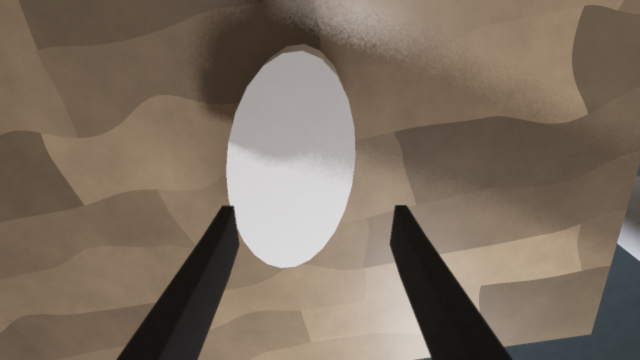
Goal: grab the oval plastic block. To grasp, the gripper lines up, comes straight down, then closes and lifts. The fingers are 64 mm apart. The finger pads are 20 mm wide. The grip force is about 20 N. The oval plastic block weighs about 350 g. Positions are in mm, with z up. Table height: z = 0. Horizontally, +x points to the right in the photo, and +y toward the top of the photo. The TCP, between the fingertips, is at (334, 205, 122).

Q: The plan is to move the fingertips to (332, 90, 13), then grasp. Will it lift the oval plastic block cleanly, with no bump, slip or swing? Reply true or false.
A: false

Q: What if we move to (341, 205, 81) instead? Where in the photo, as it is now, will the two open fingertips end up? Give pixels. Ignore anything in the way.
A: (266, 179) and (388, 179)

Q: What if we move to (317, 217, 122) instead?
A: (188, 201) and (351, 201)

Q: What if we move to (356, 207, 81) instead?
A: (295, 175) and (418, 175)

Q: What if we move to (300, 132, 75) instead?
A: (212, 274) and (312, 273)

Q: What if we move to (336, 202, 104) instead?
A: (250, 208) and (388, 208)

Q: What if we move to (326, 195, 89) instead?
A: (236, 203) and (361, 203)

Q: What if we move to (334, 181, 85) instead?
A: (256, 220) and (373, 220)

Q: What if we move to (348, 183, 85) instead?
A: (281, 217) and (398, 217)
